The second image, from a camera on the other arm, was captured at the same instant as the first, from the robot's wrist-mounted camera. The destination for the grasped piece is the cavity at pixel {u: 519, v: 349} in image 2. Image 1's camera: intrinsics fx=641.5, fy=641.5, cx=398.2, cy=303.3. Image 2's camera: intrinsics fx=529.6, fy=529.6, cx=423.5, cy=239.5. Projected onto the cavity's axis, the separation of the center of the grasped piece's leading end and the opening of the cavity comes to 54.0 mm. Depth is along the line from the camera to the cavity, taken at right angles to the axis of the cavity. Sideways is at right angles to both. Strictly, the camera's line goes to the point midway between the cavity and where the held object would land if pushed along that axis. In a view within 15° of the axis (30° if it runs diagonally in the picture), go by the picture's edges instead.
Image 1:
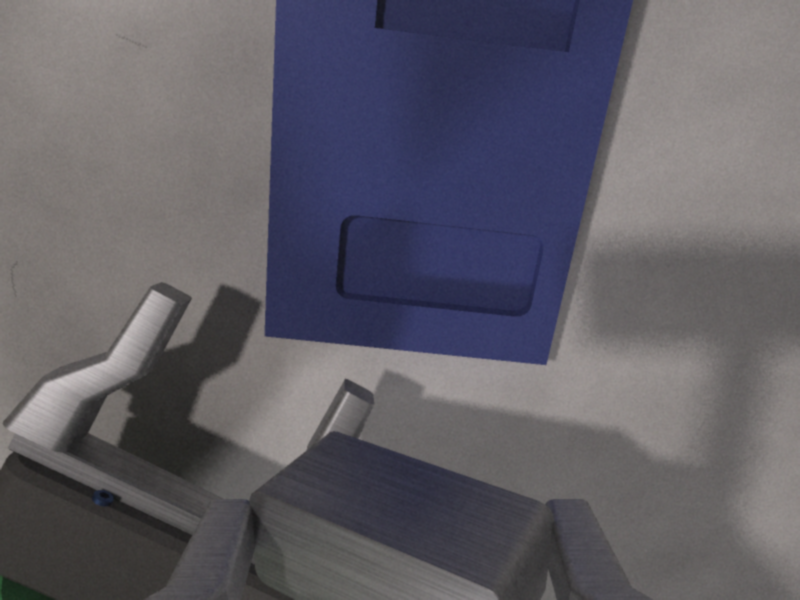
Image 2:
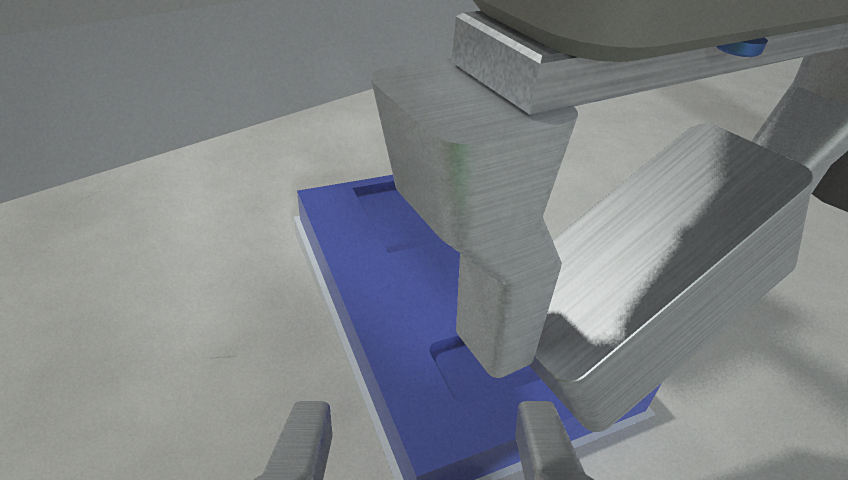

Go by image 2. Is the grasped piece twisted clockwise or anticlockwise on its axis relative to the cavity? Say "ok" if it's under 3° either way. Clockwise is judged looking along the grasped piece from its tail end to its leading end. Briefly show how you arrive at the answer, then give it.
Across its leading end, its midline runs from [554, 394] to [750, 228]
Matched to the cavity, that would run from [545, 382] to [763, 237]
So it's rolled about 7° anticlockwise
=> anticlockwise
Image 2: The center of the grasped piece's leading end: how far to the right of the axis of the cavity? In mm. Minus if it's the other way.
26.9
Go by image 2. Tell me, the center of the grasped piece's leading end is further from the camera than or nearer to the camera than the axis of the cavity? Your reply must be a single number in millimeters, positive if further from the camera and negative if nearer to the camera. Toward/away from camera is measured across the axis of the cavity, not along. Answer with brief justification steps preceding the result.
Image 2: leading end at [654, 310], cavity at [519, 349]
Image 1: leading end at [428, 508], cavity at [438, 267]
Let g be the gap along the axis, d the offset away from image 2's camera, and s the offset to the right in image 2
s ≈ 26.9 mm
In image 2 it looks 16.0 mm out along the axis: 0.66 g + 0.75 d - 0.09 s = 16.0
In image 1 it looks -10.3 mm across the axis (right is positive): 0.92 d + 0.4 s = -10.3
Solving: g = 53.9 mm, d = -22.9 mm
=> -22.9
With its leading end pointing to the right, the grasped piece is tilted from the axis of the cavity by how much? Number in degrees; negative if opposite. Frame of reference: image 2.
19
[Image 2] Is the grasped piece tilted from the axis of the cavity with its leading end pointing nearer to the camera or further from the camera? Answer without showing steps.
further
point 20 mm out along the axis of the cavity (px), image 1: [443, 296]
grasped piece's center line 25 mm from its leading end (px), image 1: [365, 584]
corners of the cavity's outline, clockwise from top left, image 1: [341, 213], [546, 236], [528, 318], [334, 297]
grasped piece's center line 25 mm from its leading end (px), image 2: [641, 242]
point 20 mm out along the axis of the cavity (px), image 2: [531, 306]
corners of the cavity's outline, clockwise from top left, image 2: [425, 344], [567, 303], [611, 354], [458, 407]
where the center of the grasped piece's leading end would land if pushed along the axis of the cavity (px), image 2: [586, 447]
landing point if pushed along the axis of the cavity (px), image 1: [420, 380]
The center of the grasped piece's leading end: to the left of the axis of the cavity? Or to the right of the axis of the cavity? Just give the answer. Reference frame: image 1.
left
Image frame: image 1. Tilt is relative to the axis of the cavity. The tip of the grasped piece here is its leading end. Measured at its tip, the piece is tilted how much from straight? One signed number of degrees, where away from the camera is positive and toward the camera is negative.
+7°
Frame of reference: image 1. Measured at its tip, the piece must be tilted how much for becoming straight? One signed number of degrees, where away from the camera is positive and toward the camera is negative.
-7°
